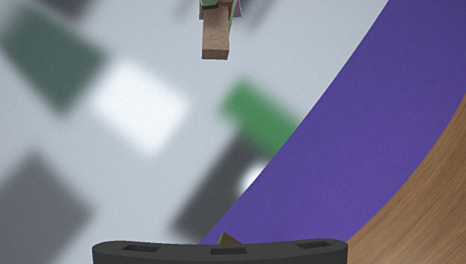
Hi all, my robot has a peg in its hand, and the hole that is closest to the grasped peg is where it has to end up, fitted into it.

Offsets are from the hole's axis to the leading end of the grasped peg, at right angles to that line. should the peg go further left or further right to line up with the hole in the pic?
further right
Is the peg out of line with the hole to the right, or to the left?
left
